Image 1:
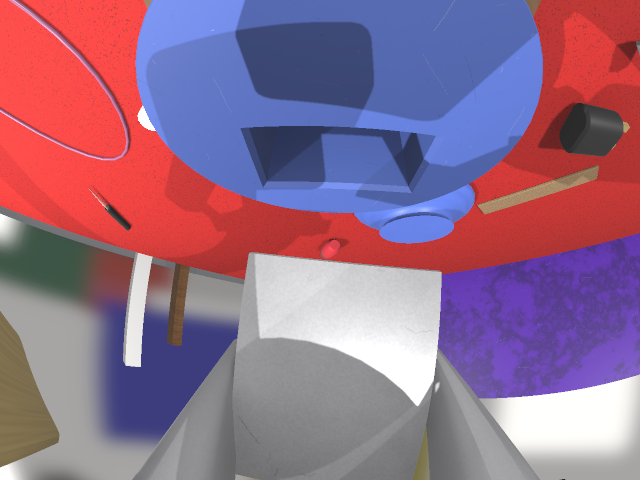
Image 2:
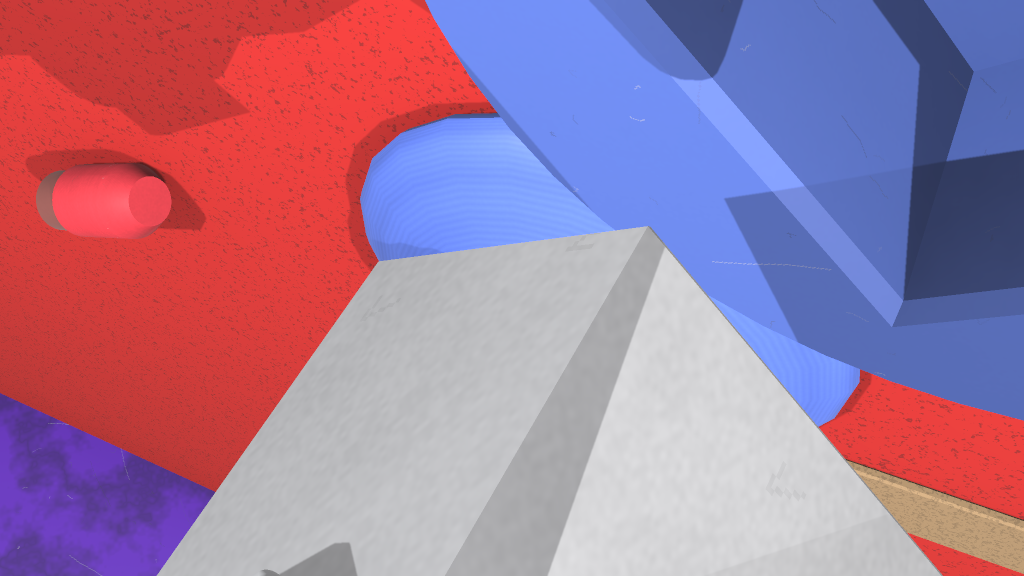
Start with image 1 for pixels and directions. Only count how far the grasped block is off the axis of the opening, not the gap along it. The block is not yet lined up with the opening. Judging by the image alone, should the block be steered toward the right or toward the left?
Toward the left
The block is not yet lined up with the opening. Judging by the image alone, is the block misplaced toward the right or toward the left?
Toward the right
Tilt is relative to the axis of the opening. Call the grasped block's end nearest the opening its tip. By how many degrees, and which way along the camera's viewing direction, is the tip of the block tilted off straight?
3° toward the camera
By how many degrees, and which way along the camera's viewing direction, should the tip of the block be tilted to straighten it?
3° away from the camera
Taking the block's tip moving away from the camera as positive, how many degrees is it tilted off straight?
-3°
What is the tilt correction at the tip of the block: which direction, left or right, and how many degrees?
Left, 4°
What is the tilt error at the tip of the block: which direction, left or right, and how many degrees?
Right, 4°
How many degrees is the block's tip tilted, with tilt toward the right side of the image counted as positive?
4°
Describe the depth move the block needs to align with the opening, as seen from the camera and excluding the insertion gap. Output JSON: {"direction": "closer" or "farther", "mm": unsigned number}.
{"direction": "closer", "mm": 4.7}
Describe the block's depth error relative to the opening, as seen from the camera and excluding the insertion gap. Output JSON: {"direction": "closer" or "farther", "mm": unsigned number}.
{"direction": "farther", "mm": 4.7}
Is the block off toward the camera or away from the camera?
away from the camera
